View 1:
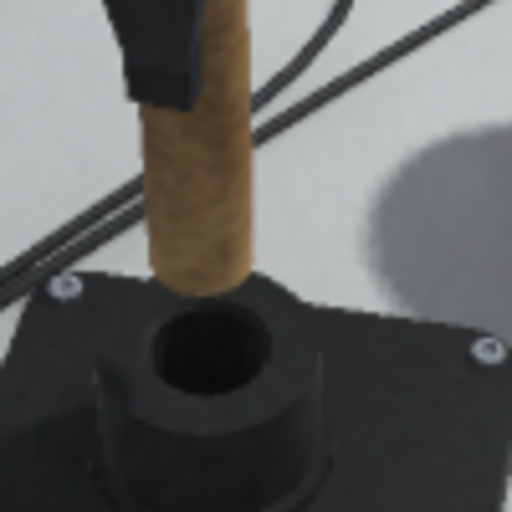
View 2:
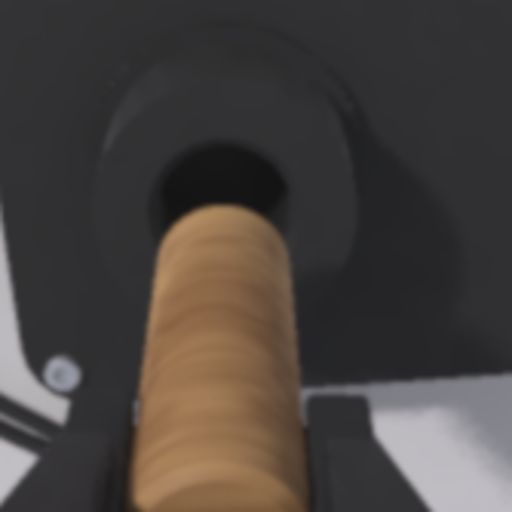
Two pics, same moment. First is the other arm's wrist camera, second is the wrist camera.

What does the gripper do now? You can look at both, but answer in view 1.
It's lined up and straight, so slide it straight in.

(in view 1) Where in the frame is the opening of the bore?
(206, 346)

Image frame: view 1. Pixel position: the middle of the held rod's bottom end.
(202, 262)

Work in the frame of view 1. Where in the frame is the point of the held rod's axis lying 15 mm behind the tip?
(198, 180)

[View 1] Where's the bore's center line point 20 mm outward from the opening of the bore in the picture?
(200, 244)

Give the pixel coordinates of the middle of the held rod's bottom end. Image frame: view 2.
(223, 266)

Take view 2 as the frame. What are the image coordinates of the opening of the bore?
(225, 213)

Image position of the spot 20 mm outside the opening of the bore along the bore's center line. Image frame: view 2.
(223, 278)

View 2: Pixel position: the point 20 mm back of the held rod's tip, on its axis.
(221, 343)

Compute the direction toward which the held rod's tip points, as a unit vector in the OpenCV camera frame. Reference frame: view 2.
[-0.01, -0.44, 0.90]

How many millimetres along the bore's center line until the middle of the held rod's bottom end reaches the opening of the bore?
17 mm

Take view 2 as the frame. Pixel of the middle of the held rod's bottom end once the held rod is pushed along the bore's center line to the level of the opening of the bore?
(224, 213)

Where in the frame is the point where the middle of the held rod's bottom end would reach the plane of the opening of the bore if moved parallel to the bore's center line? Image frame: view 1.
(206, 346)
